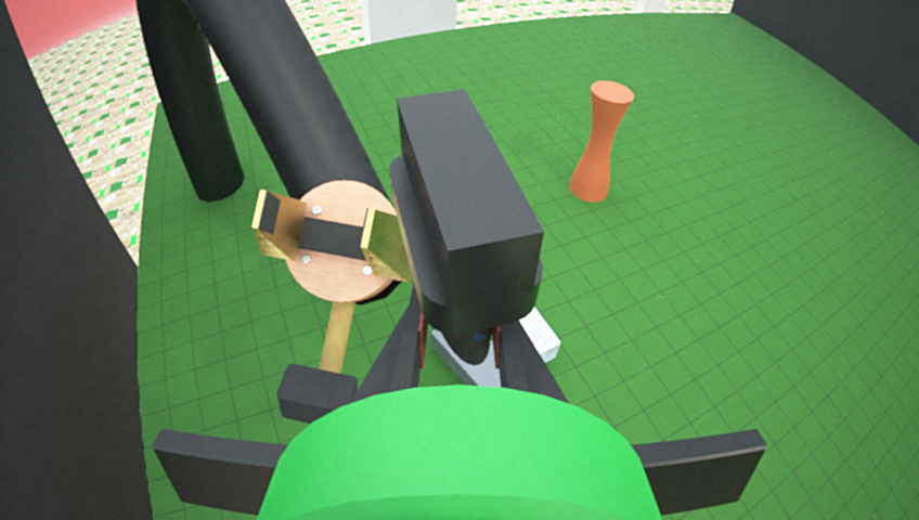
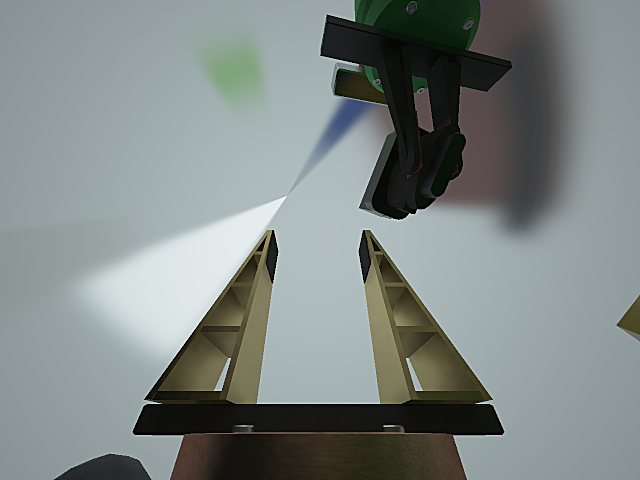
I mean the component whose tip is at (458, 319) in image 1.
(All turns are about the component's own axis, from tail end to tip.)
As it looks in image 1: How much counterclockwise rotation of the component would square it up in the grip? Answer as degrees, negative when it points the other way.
-15
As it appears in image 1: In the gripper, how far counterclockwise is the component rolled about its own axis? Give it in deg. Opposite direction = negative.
15
